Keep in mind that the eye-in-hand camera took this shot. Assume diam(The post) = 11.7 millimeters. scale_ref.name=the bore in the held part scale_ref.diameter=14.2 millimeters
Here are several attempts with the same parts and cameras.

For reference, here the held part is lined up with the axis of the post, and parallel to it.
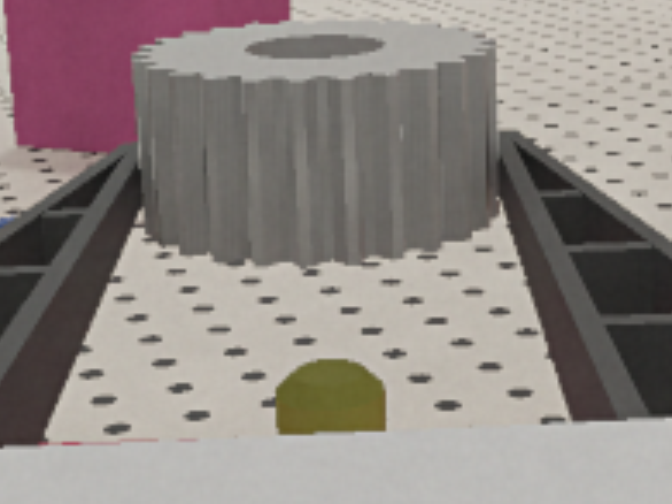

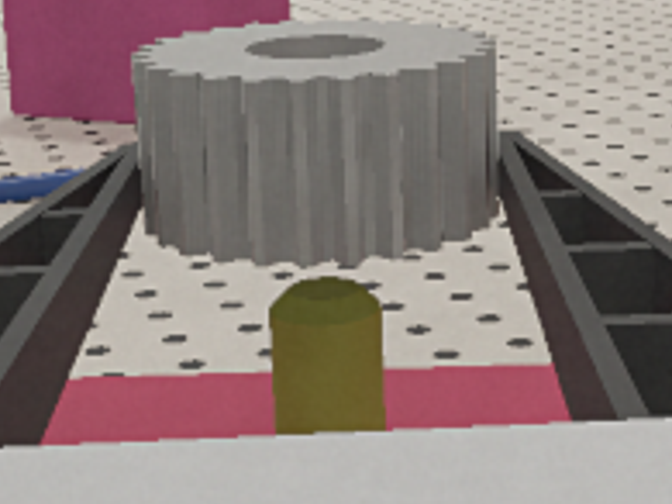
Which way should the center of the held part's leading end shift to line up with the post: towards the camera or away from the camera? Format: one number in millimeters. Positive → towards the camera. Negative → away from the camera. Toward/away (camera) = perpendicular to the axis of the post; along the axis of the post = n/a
+1.5
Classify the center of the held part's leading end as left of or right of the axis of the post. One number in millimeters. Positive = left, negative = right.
-0.1
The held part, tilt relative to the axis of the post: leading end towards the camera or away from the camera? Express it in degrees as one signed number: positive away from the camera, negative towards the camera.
0
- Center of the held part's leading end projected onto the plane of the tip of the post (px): [325, 283]
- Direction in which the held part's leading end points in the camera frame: [0.03, 0.97, 0.23]

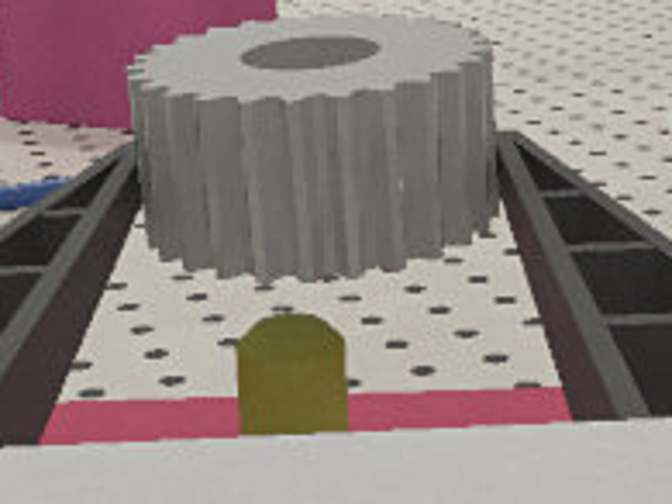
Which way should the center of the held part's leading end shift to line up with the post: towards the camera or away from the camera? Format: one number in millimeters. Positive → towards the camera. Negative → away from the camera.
-0.9
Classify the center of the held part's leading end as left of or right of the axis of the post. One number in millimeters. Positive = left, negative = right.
-4.1
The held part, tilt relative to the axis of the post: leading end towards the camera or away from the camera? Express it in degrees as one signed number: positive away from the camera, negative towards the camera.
+3
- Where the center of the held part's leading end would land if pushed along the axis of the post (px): [328, 326]
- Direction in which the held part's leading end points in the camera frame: [0.06, 0.96, 0.29]

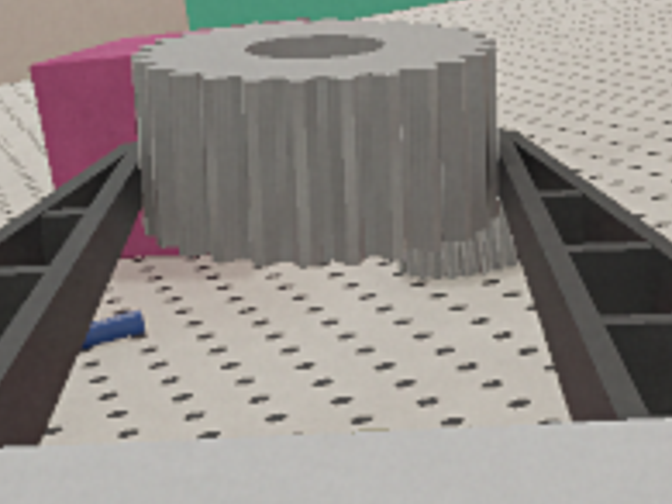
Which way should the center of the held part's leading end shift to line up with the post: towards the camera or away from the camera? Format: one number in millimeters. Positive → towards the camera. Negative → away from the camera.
+2.3
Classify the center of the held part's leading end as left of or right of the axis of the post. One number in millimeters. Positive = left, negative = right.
0.0
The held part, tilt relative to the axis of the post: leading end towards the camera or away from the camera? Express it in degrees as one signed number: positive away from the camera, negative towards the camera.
+3
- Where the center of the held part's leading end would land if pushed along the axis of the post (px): [359, 435]
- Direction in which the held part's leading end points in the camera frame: [0.03, 0.97, 0.23]

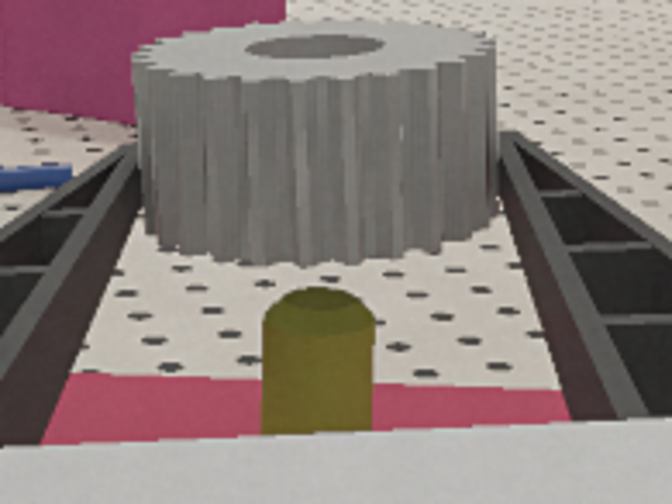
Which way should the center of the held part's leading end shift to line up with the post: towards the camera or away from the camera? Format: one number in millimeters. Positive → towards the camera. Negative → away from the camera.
+1.6
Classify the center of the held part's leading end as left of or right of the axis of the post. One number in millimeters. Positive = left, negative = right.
0.0
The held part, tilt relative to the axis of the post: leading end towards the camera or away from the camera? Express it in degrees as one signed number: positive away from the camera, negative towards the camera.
0
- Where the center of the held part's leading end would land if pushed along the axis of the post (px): [320, 293]
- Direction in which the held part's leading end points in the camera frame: [0.03, 0.97, 0.23]

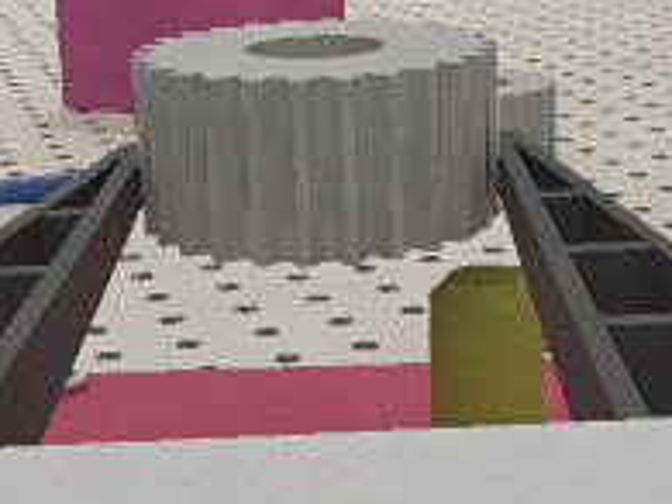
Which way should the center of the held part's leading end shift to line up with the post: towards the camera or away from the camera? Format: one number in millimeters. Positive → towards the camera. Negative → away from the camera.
+6.6
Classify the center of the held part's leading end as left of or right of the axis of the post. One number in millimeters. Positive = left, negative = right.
+16.4
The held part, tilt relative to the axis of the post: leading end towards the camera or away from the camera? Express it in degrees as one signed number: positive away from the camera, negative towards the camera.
0
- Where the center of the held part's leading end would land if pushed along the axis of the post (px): [324, 260]
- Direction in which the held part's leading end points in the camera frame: [0.03, 0.97, 0.23]

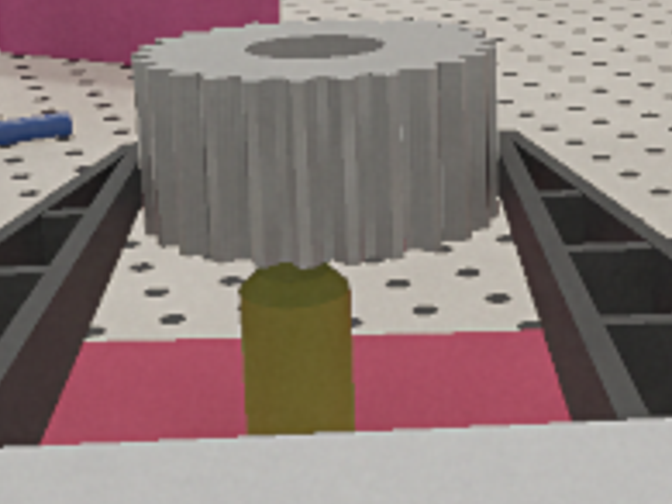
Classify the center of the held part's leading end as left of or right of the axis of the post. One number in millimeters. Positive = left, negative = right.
-3.2
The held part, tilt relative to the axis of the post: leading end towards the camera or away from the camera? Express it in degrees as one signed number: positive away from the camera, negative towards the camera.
-3
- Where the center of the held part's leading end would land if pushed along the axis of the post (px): [324, 268]
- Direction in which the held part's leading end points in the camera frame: [0.03, 0.97, 0.23]
